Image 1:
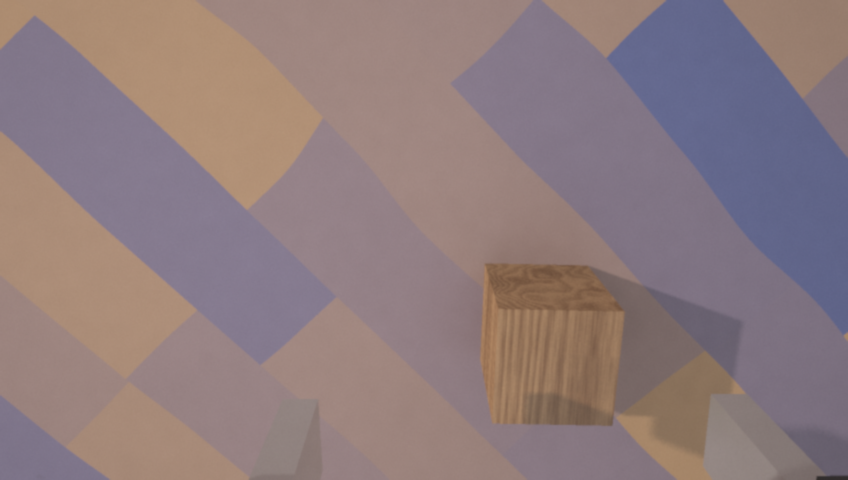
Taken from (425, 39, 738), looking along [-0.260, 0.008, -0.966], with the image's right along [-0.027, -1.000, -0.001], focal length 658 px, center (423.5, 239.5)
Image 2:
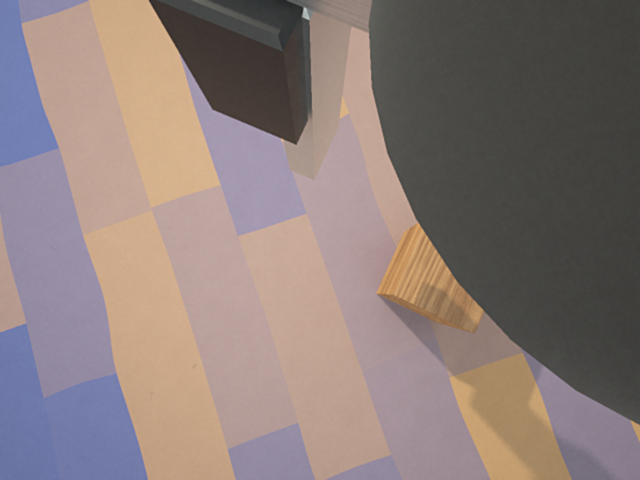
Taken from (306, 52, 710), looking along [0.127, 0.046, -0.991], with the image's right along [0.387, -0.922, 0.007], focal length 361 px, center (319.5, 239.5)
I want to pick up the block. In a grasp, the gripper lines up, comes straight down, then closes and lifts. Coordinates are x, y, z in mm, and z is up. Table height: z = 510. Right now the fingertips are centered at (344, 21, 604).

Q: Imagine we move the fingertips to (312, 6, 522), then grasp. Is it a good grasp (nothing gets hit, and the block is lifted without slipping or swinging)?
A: Yes.

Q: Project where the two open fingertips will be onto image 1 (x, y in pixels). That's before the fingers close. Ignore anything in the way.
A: (405, 386) and (646, 383)

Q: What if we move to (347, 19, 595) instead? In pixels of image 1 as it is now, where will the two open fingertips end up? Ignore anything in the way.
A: (334, 398) and (696, 394)

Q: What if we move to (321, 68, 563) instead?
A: (189, 428) and (482, 424)

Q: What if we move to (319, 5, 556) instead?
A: (402, 418) and (684, 415)

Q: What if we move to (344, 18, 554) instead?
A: (356, 340) and (644, 336)

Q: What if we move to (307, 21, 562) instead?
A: (351, 463) and (636, 460)

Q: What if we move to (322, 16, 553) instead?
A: (369, 404) and (648, 400)
